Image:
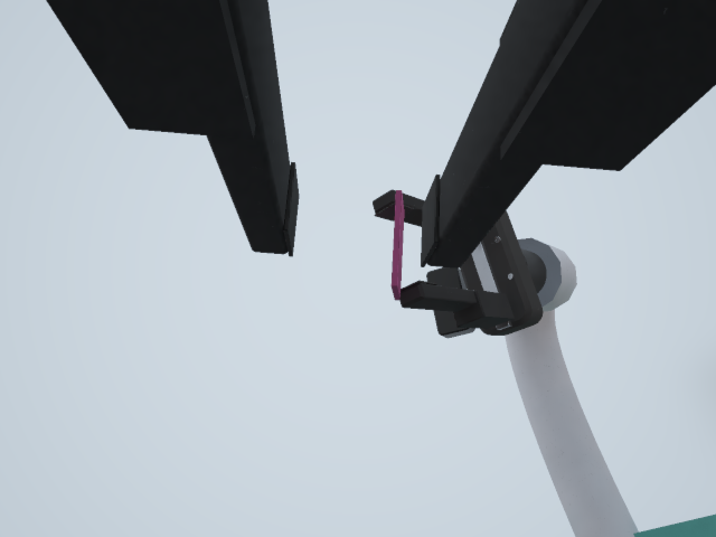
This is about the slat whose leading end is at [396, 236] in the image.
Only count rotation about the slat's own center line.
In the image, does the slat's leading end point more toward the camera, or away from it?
toward

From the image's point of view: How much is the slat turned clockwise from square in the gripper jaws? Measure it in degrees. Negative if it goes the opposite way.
+17.8

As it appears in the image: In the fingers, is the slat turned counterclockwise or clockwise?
clockwise

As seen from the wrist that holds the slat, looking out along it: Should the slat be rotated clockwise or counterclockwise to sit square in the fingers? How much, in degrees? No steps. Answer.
17.8° clockwise

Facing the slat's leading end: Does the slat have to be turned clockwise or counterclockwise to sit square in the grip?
counterclockwise
